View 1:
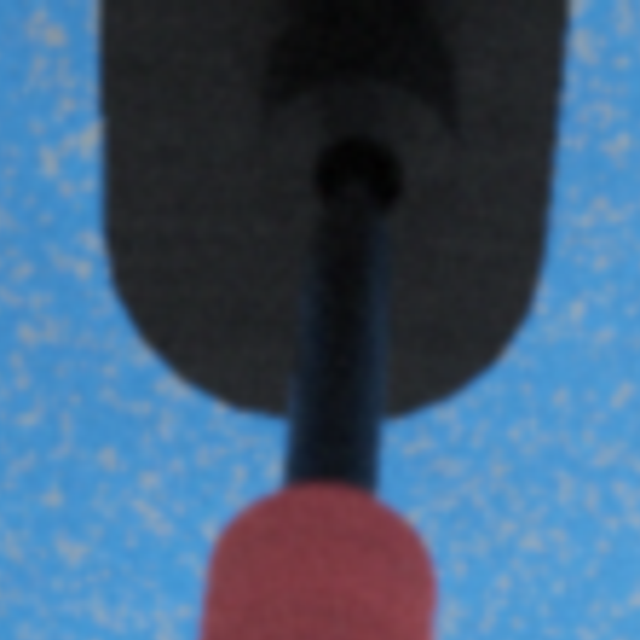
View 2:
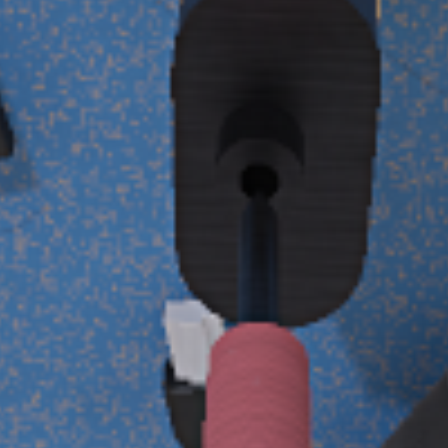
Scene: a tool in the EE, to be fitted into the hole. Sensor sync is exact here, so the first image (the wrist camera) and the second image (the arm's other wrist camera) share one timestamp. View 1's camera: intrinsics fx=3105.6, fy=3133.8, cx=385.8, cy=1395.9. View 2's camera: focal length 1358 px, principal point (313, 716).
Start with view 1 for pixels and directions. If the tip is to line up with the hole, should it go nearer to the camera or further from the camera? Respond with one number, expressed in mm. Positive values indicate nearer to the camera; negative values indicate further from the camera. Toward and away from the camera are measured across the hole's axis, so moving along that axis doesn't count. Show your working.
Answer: View 1: tip at (356, 181), hole at (357, 179)
View 2: tip at (259, 192), hole at (259, 182)
Let g be the gap along the axis, d the offset away from view 1's camera, and s the offset to the right in view 1
s ≈ -0.1 mm
In view 1 it looks 0.1 mm out along the axis: 0.47 g + 0.88 d = 0.1
In view 2 it looks 1.1 mm out along the axis: 0.46 g - 0.89 d + 0.03 s = 1.1
Solving: g = 1.3 mm, d = -0.6 mm
So: -0.6
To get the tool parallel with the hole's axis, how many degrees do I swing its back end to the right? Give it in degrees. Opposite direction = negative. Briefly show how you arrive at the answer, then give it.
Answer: Tip at (356, 181)
30 mm back along its center line: (327, 523)
If it were straight, that would be at (343, 522)
The difference has a component of 16.0 px to the left
At about 22.45 px/mm, that's 16.0 / 22.45 = 0.7 mm
Its back end leans asin(0.7 / 30) = 1° that way, so its tip points to the right
So: 1
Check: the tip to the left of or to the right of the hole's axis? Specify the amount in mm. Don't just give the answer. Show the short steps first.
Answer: Tip at (356, 181), hole at (357, 179)
Gap along the axis ≈ 1.3 mm
Pushed straight in, it lands at (356, 169)
Its miss has a component of 1.6 px to the left
Scale that way ≈ 19.53 px/mm
Offset = 1.6 / 19.53 = 0.1 mm
So: Left, 0.1 mm
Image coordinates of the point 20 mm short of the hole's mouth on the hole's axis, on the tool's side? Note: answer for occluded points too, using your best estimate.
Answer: (349, 394)
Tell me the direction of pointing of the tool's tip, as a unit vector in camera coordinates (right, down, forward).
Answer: [0.04, -0.76, 0.65]
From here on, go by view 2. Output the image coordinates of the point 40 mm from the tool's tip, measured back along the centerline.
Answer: (258, 398)
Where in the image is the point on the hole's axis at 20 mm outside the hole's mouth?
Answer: (254, 275)
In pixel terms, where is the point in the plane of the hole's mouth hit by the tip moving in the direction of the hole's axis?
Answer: (259, 186)
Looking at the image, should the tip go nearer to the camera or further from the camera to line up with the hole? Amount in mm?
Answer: Nearer, 0.6 mm
